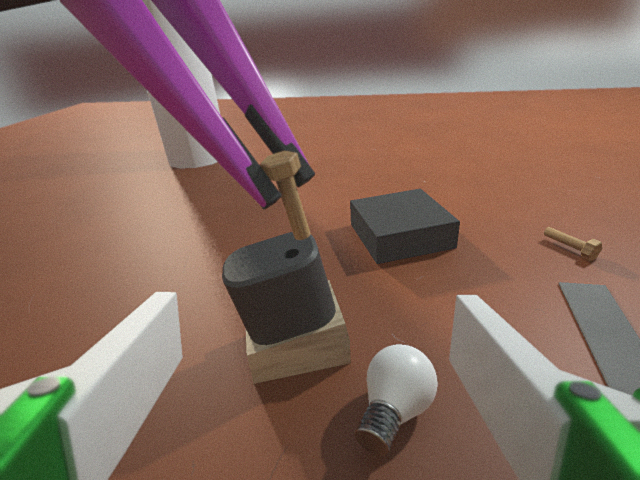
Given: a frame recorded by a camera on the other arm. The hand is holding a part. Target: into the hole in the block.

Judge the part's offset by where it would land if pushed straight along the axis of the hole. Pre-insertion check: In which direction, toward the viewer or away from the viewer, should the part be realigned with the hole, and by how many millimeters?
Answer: Away from the viewer, 8.5 mm
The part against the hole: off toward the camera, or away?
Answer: toward the camera
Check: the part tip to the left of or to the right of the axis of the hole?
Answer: right
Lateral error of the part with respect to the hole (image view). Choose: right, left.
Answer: Right
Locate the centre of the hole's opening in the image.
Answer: (291,253)
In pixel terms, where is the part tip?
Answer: (302,235)
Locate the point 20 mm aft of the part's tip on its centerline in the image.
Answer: (288,191)
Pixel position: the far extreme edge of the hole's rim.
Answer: (290,249)
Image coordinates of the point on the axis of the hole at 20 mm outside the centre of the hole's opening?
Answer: (277,214)
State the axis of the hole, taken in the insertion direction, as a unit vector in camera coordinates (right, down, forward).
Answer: [0.24, 0.82, 0.53]
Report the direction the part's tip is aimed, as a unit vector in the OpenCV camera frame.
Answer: [0.24, 0.82, 0.53]
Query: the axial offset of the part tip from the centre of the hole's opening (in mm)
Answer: 12.0
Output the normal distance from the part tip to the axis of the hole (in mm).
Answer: 10.9
